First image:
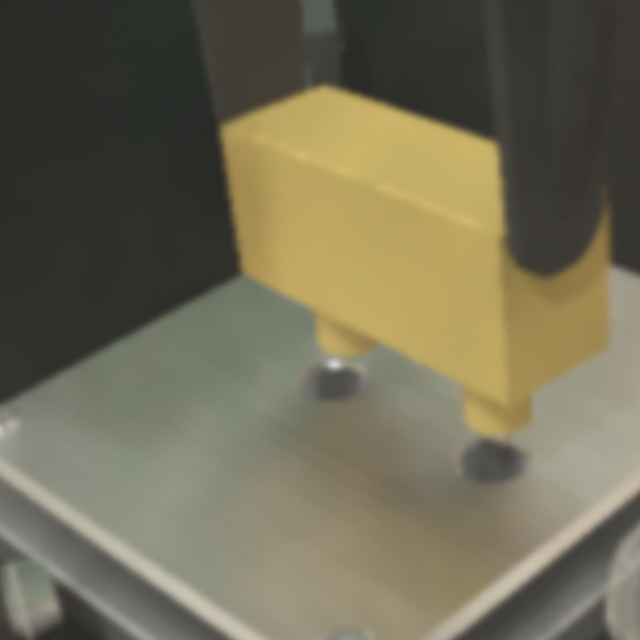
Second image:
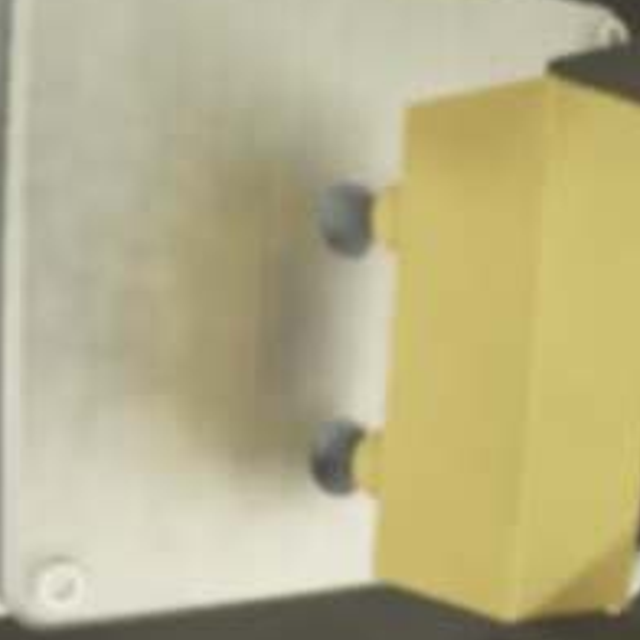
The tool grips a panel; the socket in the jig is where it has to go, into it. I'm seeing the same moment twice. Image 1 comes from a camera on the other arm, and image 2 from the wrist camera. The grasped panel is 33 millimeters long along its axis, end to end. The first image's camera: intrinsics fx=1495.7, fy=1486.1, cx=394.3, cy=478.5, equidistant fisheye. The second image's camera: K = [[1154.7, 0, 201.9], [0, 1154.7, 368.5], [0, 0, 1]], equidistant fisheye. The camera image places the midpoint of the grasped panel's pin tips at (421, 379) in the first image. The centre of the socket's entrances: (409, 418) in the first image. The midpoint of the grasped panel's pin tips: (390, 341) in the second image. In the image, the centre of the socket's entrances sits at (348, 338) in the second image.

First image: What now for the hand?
Roll the panel 4° anticlockwise, as seen from its back end. Shift the panel 1.9 mm to the left and 1.9 mm nearer to the camera. Then slide it straight in.
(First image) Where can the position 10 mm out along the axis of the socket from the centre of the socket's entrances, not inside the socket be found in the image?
(404, 354)
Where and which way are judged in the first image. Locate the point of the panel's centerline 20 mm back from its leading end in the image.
(409, 244)
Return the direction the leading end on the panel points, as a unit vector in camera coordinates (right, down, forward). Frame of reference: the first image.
[0.08, 0.81, 0.58]
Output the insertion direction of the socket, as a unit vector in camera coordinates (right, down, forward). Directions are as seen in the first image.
[0.07, 0.79, 0.61]
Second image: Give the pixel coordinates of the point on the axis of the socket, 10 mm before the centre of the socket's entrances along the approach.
(399, 344)
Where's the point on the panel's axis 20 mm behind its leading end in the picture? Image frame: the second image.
(507, 347)
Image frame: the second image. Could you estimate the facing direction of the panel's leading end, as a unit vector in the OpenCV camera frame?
[-0.48, -0.05, 0.88]
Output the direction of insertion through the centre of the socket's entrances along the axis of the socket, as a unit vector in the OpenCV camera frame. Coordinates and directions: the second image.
[-0.47, -0.08, 0.88]
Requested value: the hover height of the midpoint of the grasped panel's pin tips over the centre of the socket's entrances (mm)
4.8
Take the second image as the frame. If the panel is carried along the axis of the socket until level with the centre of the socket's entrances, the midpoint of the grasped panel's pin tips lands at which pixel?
(366, 338)
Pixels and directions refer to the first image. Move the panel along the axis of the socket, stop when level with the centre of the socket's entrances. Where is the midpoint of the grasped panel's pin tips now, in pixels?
(423, 409)
